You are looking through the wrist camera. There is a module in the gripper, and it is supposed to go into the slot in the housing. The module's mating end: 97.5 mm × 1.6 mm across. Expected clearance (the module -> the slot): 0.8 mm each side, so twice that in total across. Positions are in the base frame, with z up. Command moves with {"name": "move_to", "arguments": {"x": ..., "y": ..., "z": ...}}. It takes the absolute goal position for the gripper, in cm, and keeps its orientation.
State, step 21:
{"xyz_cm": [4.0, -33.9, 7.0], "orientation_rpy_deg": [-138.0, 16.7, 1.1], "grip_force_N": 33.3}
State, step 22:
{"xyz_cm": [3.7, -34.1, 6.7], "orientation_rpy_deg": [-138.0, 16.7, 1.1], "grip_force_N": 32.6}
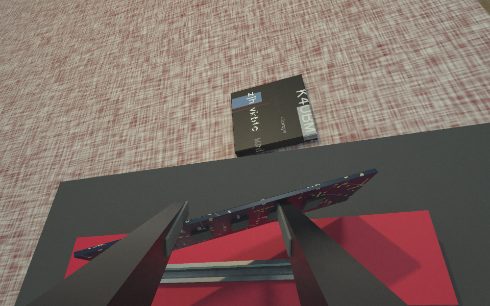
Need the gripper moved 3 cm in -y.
{"name": "move_to", "arguments": {"x": 3.7, "y": -37.1, "z": 6.7}}
